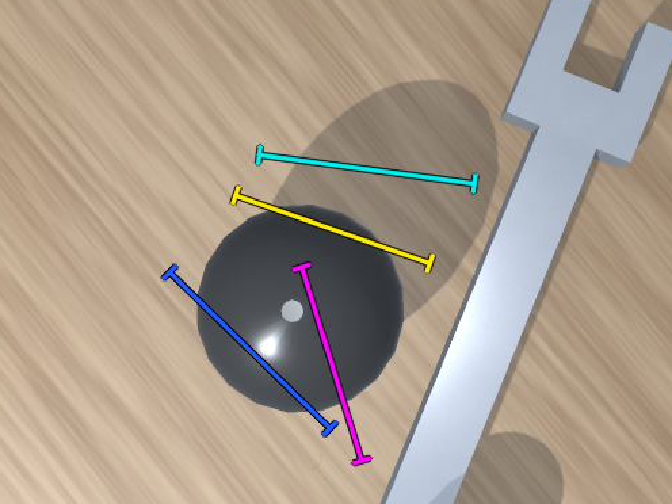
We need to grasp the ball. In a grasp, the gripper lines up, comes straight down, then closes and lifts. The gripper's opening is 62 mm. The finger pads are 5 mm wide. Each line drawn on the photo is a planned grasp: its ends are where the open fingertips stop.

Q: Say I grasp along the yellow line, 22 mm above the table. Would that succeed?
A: No
